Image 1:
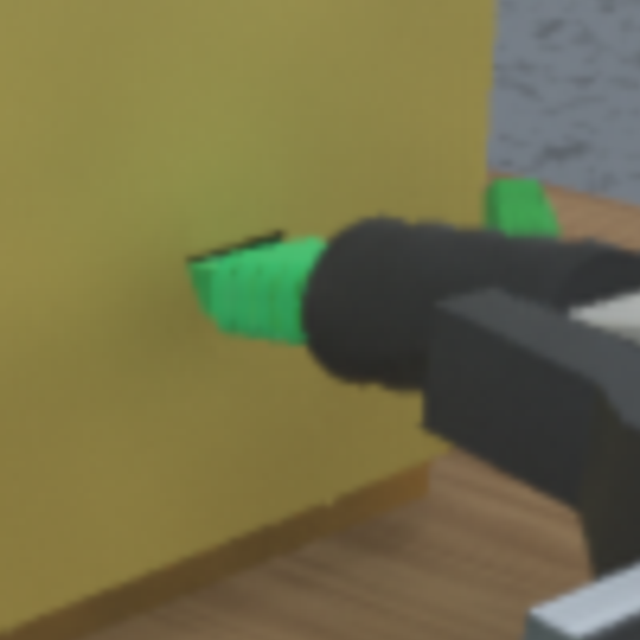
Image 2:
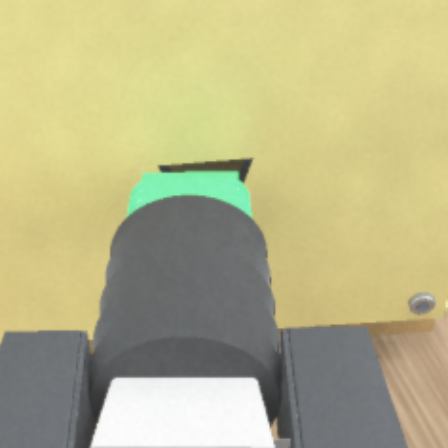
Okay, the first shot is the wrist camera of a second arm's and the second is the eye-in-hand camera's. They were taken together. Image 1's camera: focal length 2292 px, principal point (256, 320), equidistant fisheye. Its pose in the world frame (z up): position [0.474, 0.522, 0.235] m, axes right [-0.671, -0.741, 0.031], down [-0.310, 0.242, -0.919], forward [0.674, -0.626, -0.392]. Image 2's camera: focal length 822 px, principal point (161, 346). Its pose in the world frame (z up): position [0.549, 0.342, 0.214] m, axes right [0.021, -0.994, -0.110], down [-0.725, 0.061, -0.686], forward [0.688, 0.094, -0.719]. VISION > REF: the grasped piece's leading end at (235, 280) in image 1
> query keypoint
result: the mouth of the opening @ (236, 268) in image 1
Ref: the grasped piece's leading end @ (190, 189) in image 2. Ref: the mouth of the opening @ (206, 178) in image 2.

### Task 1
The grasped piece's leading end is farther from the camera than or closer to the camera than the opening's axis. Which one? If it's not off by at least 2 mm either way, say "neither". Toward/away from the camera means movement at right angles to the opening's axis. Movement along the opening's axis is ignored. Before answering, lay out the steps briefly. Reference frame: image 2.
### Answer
Image 2: leading end at (190, 189), opening at (206, 178)
Image 1: leading end at (235, 280), opening at (236, 268)
Let g be the gap along the axis, d the offset away from image 2's camera, and s the offset to the right in image 2
s ≈ -2.9 mm
In image 2 it looks 1.7 mm out along the axis: 0.57 g + 0.82 d + 0.01 s = 1.7
In image 1 it looks 1.4 mm across the axis (down is positive): 0.89 d - 0.46 s = 1.4
Solving: g = 2.9 mm, d = 0.1 mm
Answer: neither

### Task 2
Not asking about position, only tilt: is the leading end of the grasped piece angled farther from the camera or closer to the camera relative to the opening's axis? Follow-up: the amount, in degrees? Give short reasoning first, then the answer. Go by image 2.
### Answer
If it were straight, the grasped piece would be seen about 36° from end-on
It's seen about 24° from end-on
Its rear end leans 36 - 24 = 12° closer to the camera, so its leading end points farther from the camera
Answer: 12° farther

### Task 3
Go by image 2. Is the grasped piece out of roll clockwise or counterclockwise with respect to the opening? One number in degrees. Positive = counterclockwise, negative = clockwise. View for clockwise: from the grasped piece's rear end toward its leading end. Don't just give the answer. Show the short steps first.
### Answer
Across its leading end, its midline runs from (146, 189) to (233, 188)
Matched to the opening, that would run from (146, 192) to (233, 185)
So it's rolled about 4° clockwise
Answer: -4
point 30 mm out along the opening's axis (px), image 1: (410, 346)
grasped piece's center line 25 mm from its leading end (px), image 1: (379, 301)
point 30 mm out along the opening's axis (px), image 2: (209, 296)
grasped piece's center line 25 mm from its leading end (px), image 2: (188, 259)
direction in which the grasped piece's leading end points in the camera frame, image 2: [0.04, -0.56, 0.82]
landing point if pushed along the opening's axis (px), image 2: (190, 179)
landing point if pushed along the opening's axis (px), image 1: (219, 273)

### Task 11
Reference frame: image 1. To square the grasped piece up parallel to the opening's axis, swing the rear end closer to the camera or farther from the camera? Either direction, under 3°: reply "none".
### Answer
farther

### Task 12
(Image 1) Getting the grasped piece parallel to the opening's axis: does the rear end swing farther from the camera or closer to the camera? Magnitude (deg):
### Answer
6° farther

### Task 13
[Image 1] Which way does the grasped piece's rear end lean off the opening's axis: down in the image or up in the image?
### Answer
up
